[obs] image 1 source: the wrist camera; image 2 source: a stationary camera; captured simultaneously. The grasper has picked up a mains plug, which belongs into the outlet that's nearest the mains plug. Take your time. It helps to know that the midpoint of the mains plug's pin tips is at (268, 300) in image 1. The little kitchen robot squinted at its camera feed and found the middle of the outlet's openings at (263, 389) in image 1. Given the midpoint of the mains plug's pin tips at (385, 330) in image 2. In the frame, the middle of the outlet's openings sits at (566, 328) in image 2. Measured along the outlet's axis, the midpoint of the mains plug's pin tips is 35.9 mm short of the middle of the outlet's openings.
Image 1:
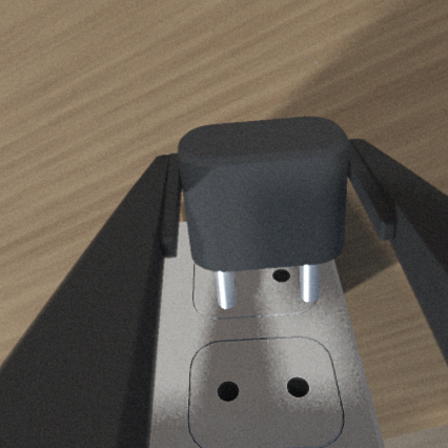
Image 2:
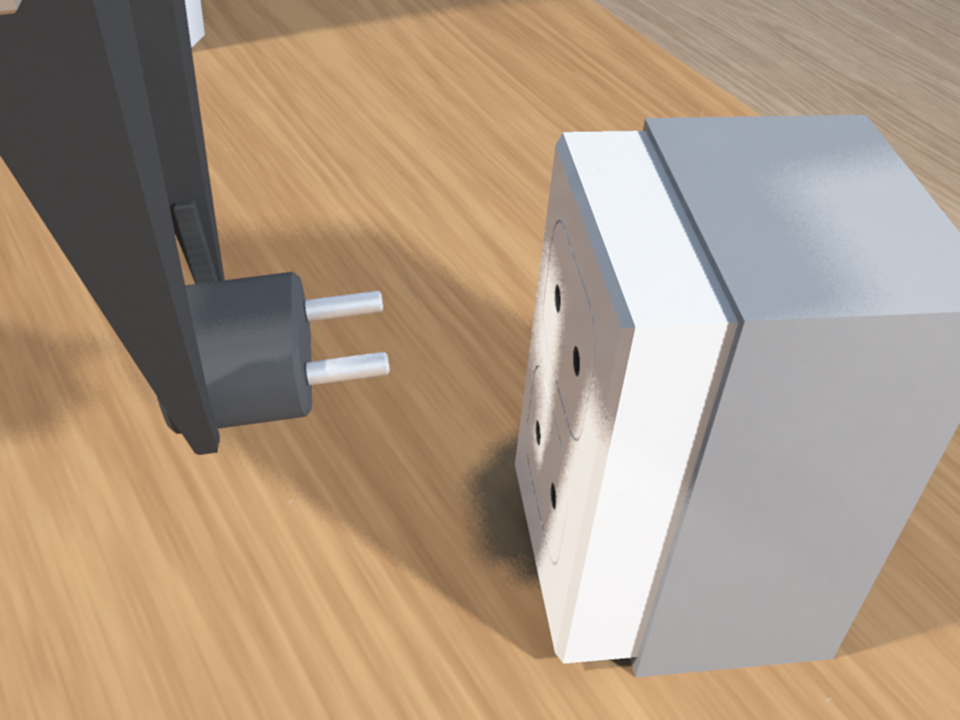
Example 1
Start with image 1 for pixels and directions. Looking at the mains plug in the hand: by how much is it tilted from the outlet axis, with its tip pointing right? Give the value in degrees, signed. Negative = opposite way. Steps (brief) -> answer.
Tip at (268, 300)
30 mm back along its center line: (263, 189)
If it were straight, that would be at (264, 200)
The difference has a component of 0.4 px left
At about 5.02 px/mm, that's 0.4 / 5.02 = 0.1 mm
Its back end leans asin(0.1 / 30) = 0° that way
Answer: 0
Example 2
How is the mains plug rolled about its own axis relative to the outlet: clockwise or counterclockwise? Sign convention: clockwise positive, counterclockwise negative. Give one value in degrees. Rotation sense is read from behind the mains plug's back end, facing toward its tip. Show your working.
Across its tip, its midline runs from (218, 304) to (318, 296)
Matched to the outlet, that would run from (218, 303) to (318, 297)
So it's rolled about 1° counterclockwise
Answer: -1
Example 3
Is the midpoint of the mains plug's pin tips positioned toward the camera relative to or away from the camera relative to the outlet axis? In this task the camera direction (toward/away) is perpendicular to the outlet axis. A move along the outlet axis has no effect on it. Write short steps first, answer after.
Image 1: tip at (268, 300), outlet at (263, 389)
Image 2: tip at (385, 330), outlet at (566, 328)
Let g be the gap along the axis, d the offset away from image 1's camera, and s the offset to the right in image 1
s ≈ 2.4 mm
In image 1 it looks 18.9 mm out along the axis: 0.51 g + 0.86 d - 0.01 s = 18.9
In image 2 it looks 35.5 mm out along the axis: 0.97 g + 0.16 d + 0.16 s = 35.5
Solving: g = 36.1 mm, d = 0.6 mm
Answer: away
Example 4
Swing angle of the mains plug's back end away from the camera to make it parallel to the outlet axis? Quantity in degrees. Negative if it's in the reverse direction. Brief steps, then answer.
Tip at (268, 300)
30 mm back along its center line: (263, 189)
If it were straight, that would be at (264, 200)
The difference has a component of 11.3 px away from the camera
At about 3.14 px/mm, that's 11.3 / 3.14 = 3.6 mm
Its back end leans asin(3.6 / 30) = 7° that way, so its tip points toward the camera
Answer: -7
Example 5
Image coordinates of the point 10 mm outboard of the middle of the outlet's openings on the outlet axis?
(261, 367)
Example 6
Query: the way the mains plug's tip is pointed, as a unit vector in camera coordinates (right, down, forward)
[0.08, 0.87, 0.48]
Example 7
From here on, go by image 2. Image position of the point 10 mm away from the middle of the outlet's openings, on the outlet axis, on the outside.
(517, 331)
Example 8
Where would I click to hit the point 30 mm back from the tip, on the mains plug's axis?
(231, 351)
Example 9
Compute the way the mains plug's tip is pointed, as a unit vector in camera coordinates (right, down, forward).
[0.99, -0.13, 0.06]
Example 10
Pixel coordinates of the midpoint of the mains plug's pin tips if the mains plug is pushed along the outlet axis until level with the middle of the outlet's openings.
(563, 323)
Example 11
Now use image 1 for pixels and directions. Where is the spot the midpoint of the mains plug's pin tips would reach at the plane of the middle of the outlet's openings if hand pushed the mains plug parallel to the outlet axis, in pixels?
(271, 386)
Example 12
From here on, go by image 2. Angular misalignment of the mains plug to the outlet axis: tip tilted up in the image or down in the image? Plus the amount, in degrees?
up, 5°
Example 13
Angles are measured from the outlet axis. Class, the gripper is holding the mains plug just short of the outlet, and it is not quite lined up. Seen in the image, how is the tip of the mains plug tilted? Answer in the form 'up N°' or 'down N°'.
up 5°
